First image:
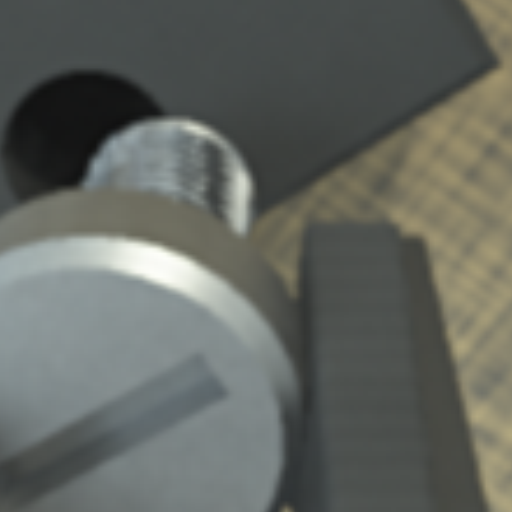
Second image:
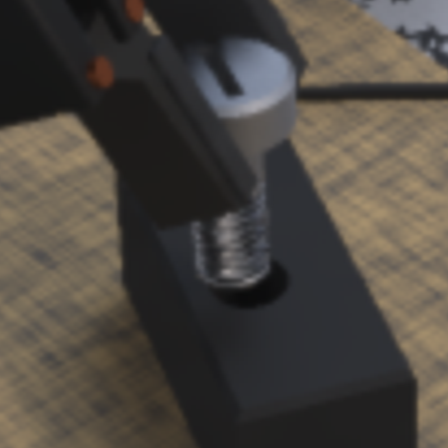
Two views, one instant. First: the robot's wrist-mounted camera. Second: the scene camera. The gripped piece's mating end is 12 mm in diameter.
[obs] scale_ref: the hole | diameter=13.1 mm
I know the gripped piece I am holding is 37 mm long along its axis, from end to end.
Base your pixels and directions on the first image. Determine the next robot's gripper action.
Swing the gripped piece's rear end 6° to the right and 3° nearer to the camera, pivoting on its leading end. Move the gripped piece 6.3 mm to the left. Then push it straight in.
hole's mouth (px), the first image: [88, 153]
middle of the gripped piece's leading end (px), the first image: [172, 195]
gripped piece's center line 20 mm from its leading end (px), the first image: [136, 311]
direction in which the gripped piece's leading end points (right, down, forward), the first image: [0.16, -0.42, 0.90]
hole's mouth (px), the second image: [248, 281]
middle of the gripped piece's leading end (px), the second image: [232, 268]
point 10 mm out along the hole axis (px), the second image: [246, 234]
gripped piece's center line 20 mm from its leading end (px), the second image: [226, 163]
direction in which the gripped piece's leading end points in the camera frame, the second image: [0.06, 0.86, 0.51]
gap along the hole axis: 8.1 mm
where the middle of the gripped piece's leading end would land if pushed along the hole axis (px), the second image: [234, 305]
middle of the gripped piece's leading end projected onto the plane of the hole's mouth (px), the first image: [172, 160]
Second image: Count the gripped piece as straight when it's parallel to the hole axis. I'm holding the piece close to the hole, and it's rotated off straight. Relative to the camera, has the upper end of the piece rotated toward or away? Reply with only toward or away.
away
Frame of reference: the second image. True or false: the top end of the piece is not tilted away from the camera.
False
